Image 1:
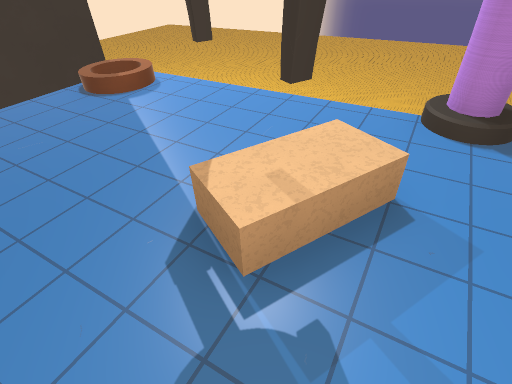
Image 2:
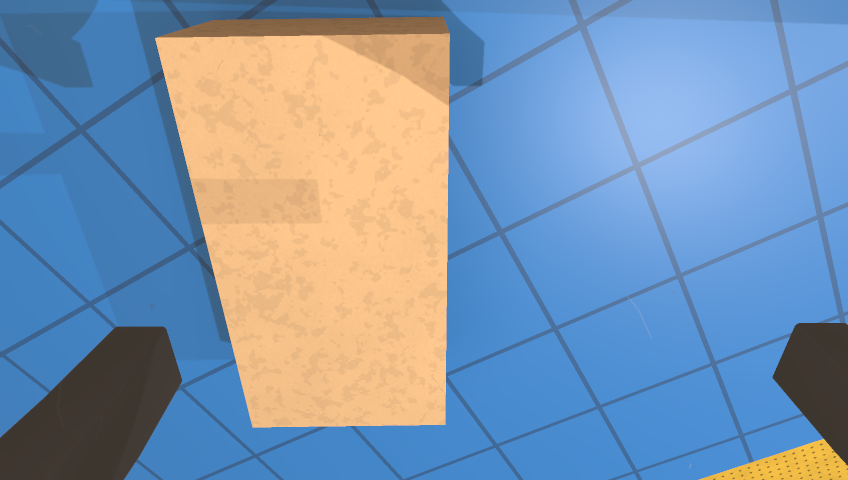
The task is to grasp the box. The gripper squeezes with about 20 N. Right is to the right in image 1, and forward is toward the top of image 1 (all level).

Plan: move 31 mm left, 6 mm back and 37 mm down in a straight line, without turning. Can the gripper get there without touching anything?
Yes.
